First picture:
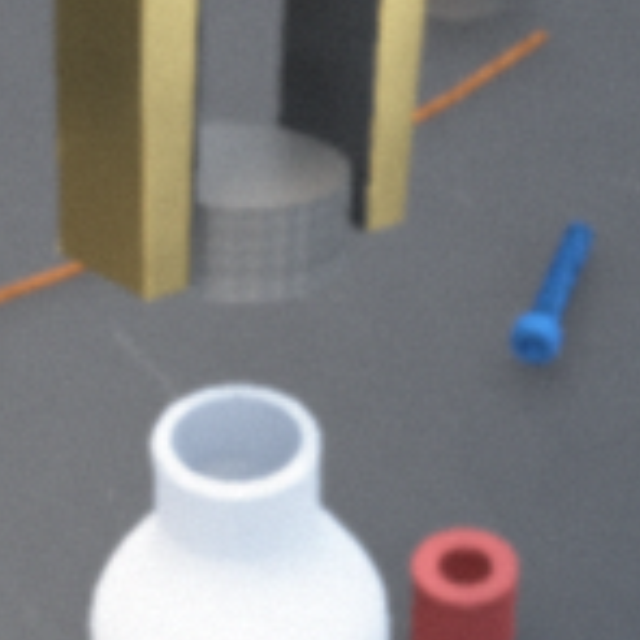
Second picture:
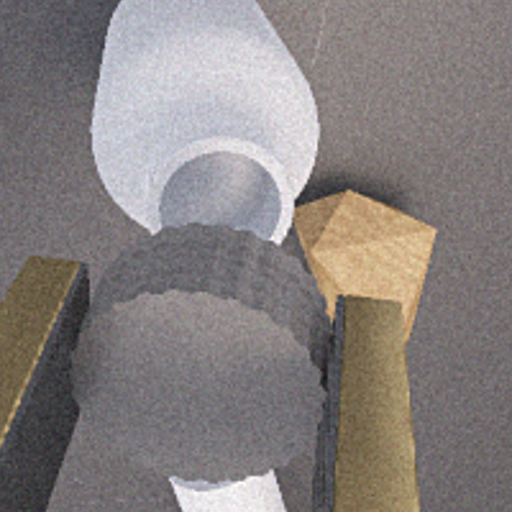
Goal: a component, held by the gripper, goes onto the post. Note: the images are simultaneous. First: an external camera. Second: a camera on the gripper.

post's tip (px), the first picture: [236, 438]
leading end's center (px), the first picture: [232, 256]
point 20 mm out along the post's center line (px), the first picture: [234, 324]
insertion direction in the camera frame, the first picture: [-0.06, 0.77, 0.64]
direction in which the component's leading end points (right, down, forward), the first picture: [-0.09, 0.91, 0.42]
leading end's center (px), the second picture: [211, 323]
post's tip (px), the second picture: [220, 209]
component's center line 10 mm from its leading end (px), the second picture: [198, 378]
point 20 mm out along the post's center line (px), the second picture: [232, 270]
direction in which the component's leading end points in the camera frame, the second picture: [0.11, -0.59, 0.80]
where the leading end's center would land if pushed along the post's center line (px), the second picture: [198, 231]
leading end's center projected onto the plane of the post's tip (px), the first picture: [235, 415]

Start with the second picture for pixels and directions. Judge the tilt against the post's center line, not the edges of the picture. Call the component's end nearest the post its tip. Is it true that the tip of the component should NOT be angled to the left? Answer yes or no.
no

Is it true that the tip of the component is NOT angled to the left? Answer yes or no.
yes

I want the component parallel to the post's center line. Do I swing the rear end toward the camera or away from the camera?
toward

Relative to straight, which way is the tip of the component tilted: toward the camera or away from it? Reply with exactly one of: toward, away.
toward

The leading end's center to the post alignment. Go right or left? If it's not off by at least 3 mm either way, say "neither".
right

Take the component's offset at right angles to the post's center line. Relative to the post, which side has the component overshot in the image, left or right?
Left

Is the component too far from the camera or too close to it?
Too far from the camera, by 3.0 mm.

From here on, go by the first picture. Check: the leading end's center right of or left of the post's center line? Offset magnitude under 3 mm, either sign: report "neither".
neither

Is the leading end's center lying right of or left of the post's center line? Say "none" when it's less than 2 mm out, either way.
none
